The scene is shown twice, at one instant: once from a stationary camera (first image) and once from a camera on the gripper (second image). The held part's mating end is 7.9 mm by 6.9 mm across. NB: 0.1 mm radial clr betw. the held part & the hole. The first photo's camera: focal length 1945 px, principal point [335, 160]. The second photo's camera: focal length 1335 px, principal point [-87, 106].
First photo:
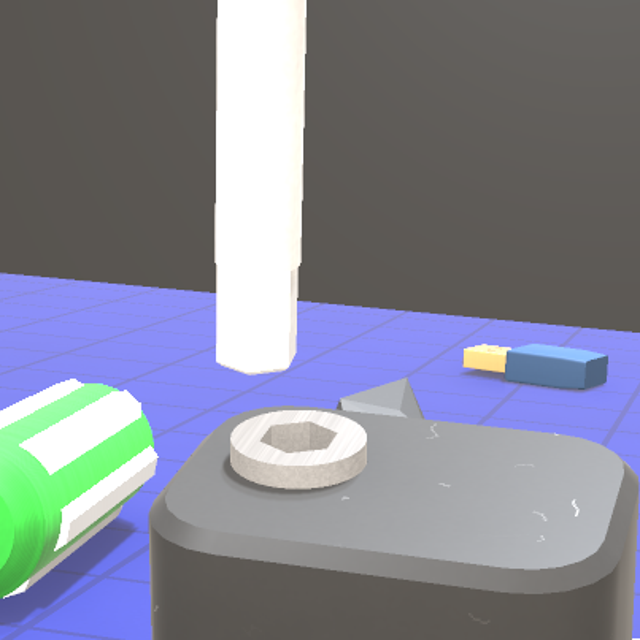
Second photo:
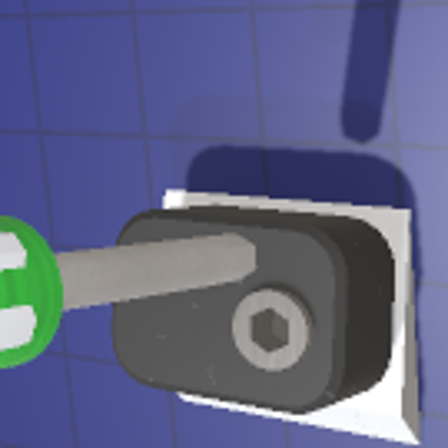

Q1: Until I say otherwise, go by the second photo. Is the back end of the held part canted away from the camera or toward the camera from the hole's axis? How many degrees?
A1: 1° away
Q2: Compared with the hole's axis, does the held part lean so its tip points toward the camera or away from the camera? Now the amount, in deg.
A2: 1° toward
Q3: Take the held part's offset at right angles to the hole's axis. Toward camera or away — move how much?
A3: 4 mm away from the camera.
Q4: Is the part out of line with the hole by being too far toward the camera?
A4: Yes
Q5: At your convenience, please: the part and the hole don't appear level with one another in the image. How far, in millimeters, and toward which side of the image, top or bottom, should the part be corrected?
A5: Toward the bottom, 13 mm
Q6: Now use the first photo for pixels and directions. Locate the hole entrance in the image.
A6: [298, 437]
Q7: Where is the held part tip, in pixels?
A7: [256, 361]
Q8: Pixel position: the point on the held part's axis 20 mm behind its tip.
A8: [259, 157]
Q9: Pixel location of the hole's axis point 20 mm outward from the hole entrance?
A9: [298, 252]
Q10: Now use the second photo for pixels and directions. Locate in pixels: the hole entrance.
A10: [269, 330]
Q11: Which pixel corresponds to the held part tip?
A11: [238, 256]
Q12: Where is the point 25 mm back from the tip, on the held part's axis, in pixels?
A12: [163, 267]
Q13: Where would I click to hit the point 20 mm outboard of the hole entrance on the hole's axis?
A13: [217, 343]
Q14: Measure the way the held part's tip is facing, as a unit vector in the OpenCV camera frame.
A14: [0.65, 0.02, 0.76]
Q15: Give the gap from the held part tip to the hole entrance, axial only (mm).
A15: 14
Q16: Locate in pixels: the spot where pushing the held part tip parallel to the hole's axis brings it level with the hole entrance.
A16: [272, 251]
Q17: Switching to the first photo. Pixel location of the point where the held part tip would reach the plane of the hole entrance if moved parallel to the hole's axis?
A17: [257, 494]
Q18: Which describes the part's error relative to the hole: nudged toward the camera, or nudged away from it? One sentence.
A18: It's nudged toward the camera.
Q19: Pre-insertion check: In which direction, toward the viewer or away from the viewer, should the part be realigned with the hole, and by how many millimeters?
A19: Away from the viewer, 13 mm
